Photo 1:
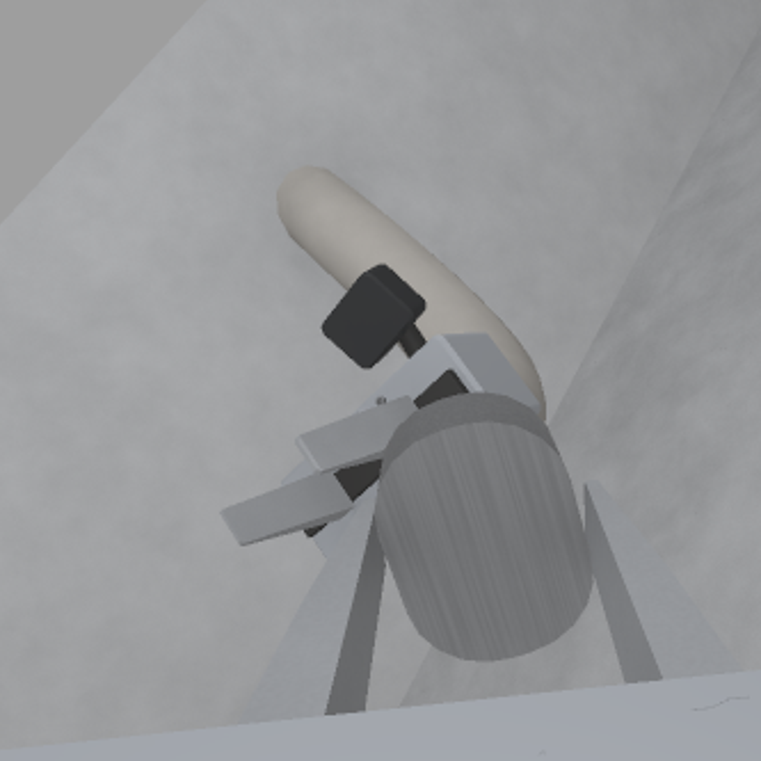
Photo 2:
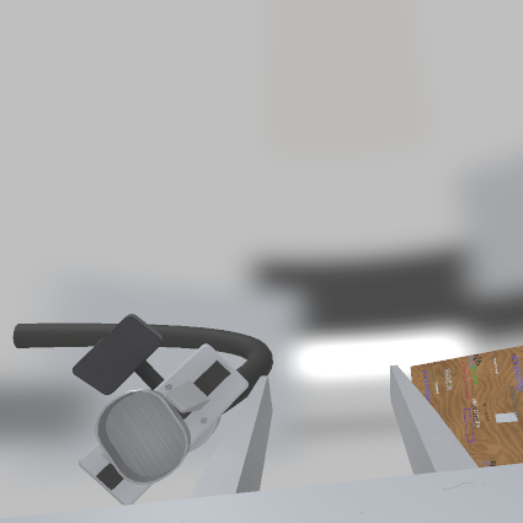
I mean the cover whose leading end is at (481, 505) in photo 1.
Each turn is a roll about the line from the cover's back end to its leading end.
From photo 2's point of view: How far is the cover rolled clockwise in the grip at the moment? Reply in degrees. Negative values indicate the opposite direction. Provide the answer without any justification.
12
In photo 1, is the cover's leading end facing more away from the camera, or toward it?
Away
